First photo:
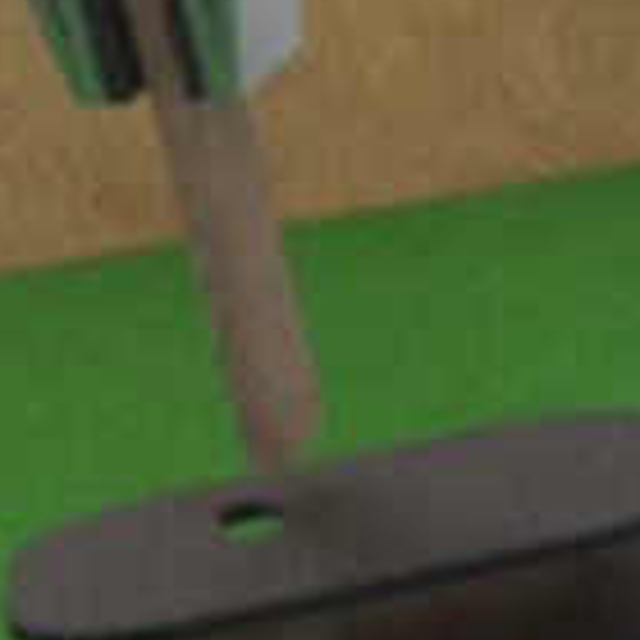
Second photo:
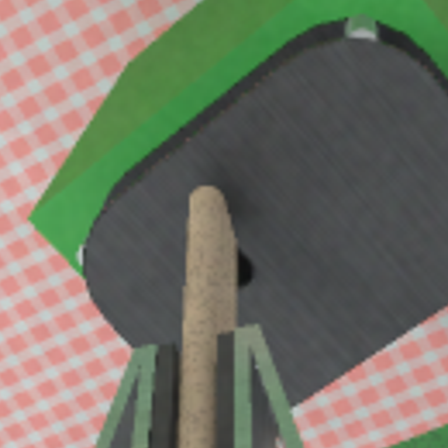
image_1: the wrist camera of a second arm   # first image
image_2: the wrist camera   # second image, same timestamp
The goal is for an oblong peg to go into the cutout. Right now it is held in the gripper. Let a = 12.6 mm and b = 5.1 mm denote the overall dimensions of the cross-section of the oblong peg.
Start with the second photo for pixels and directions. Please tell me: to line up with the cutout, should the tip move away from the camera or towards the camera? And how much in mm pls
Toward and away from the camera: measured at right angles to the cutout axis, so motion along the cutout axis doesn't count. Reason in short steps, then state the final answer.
The second photo: tip at (212, 220), cutout at (221, 257)
The first photo: tip at (285, 439), cutout at (249, 517)
Let g be the gap along the axis, d the offset away from the second photo's camera, and s the offset to the right in the second photo
s ≈ -2.6 mm
In the second photo it looks -5.1 mm out along the axis: 0.43 g + 0.9 d + 0.02 s = -5.1
In the first photo it looks 6.8 mm out along the axis: 0.97 g - 0.15 d - 0.2 s = 6.8
Solving: g = 5.2 mm, d = -8.1 mm
Answer: Away, 8.1 mm
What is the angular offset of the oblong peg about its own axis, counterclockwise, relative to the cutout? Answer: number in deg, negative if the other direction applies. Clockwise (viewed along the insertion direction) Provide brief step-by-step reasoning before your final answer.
Across its tip, its midline runs from (196, 224) to (229, 217)
Matched to the cutout, that would run from (200, 230) to (225, 211)
So it's rolled about 27° clockwise
Answer: -27
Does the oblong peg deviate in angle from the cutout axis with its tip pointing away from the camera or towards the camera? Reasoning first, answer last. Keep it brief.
If it were straight, the oblong peg would be seen about 24° from end-on
It's seen about 32° from end-on
Its tail end leans 32 - 24 = 8° away from the camera, so its tip points towards the camera
Answer: Towards
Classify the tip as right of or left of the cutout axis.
Left
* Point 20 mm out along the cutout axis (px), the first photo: (204, 314)
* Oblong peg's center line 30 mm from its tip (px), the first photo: (212, 150)
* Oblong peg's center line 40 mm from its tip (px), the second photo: (209, 393)
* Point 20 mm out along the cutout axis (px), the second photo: (207, 315)
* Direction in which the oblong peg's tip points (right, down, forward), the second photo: [0.01, -0.55, 0.84]
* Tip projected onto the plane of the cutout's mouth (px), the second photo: (216, 207)
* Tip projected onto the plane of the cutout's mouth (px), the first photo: (296, 489)
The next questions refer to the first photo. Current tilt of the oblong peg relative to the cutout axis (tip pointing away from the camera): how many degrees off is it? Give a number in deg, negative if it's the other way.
11
